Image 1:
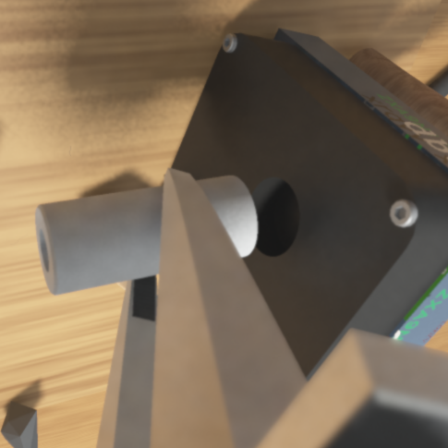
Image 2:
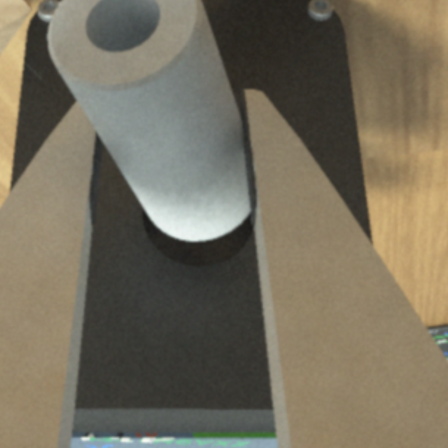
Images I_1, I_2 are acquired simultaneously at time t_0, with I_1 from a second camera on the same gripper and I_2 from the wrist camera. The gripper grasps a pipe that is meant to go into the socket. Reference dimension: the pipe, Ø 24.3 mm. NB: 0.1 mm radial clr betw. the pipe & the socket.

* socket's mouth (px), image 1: [271, 216]
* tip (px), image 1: [235, 216]
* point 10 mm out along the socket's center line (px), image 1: [245, 216]
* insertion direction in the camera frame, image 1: [0.88, 0.02, 0.47]
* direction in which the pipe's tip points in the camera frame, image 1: [0.93, -0.16, 0.33]
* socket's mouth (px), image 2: [198, 213]
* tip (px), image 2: [200, 184]
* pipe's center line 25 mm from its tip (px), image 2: [171, 124]
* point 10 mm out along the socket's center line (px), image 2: [199, 192]
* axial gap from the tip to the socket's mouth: 13.6 mm
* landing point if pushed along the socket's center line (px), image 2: [198, 212]
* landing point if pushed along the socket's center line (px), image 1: [271, 216]
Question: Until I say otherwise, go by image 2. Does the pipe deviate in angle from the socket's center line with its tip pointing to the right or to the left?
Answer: right
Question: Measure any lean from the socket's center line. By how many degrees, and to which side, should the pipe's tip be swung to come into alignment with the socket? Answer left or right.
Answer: 13.2 degrees, left
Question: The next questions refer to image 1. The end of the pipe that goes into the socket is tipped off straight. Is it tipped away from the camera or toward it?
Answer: toward
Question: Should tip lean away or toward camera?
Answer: away
